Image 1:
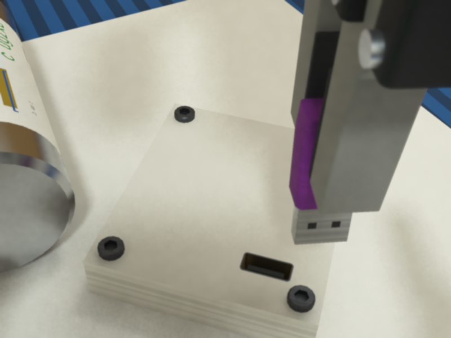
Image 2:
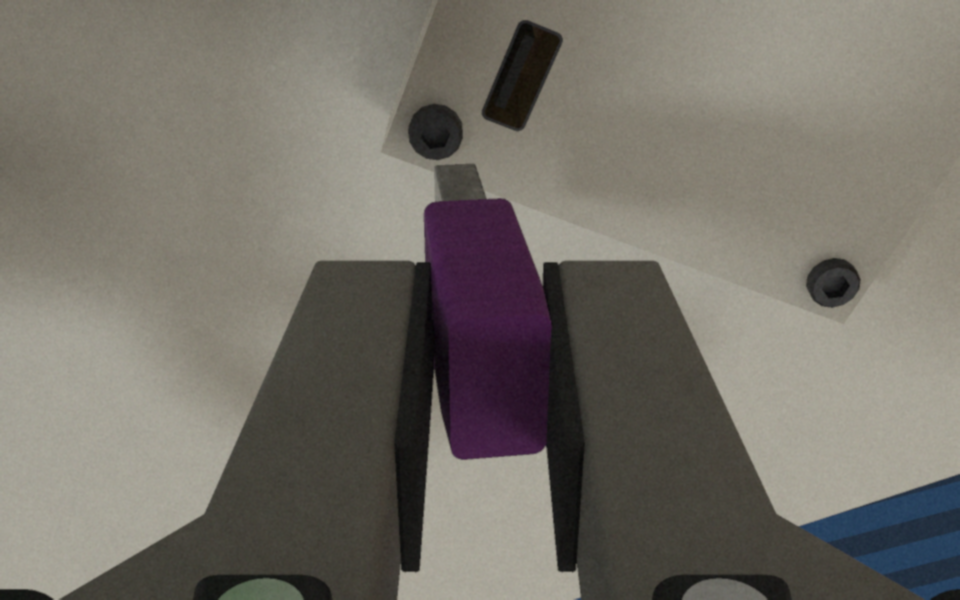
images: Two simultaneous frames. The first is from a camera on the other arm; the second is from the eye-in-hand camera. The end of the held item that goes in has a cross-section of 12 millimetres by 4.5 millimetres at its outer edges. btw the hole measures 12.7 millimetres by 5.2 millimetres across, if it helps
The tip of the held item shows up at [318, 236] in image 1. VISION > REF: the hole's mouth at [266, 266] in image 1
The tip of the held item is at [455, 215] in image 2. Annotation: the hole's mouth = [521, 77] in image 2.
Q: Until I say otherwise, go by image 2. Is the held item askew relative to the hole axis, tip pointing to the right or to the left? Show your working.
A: Tip at [455, 215]
30 mm back along its center line: [493, 363]
If it were straight, that would be at [447, 368]
The difference has a component of 45.3 px to the right
At about 12.09 px/mm, that's 45.3 / 12.09 = 3.7 mm
Its rear end leans asin(3.7 / 30) = 7° that way, so its tip points to the left
Answer: left

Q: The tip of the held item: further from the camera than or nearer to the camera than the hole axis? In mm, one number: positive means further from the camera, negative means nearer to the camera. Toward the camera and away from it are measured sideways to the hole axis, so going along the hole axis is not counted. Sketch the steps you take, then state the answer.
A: Image 2: tip at [455, 215], hole at [521, 77]
Image 1: tip at [318, 236], hole at [266, 266]
Let g be the gap along the axis, d the offset away from image 2's camera, and s the offset to the right in image 2
s ≈ -8.1 mm
In image 2 it looks 13.6 mm out along the axis: 0.3 g + 0.95 d + 0.1 s = 13.6
In image 1 it looks 8.4 mm out along the axis: 0.59 g + 0.24 d + 0.77 s = 8.4
Solving: g = 21.4 mm, d = 8.4 mm
Answer: 8.4

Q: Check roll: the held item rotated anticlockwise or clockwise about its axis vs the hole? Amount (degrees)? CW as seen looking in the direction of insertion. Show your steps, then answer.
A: Across its tip, its midline runs from [435, 216] to [475, 213]
Matched to the hole, that would run from [436, 208] to [474, 221]
So it's rolled about 22° anticlockwise
Answer: anticlockwise, 22°

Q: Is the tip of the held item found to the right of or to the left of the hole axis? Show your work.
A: Tip at [455, 215], hole at [521, 77]
Gap along the axis ≈ 21.2 mm
Pushed straight in, it lands at [459, 144]
Its miss has a component of 64.2 px to the left
Scale that way ≈ 7.95 px/mm
Offset = 64.2 / 7.95 = 8.1 mm
Answer: left

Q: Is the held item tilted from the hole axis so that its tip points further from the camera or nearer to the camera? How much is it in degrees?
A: 0°

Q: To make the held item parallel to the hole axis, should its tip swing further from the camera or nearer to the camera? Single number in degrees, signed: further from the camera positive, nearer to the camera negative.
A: 0

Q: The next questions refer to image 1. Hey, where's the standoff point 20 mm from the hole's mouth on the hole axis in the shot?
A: [274, 216]

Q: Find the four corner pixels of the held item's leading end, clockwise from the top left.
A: [290, 231], [342, 228], [347, 242], [294, 245]

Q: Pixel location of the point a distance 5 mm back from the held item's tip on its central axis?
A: [321, 220]

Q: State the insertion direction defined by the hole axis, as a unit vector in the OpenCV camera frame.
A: [-0.04, 0.71, 0.70]

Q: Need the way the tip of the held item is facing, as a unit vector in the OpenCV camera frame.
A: [-0.01, 0.79, 0.61]

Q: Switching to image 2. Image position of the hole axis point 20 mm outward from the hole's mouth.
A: [528, 134]

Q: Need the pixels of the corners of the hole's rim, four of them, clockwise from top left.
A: [522, 21], [561, 37], [520, 129], [482, 115]

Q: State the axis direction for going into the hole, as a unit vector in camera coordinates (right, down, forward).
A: [0.00, -0.50, 0.87]

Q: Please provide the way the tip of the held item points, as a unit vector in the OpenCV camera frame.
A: [-0.13, -0.49, 0.87]

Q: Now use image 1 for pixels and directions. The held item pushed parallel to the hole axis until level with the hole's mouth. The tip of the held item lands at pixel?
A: [306, 290]

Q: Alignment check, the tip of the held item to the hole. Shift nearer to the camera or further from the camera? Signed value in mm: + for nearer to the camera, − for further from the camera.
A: -4.6

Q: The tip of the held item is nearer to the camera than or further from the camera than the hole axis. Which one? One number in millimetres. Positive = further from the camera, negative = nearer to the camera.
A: -4.6
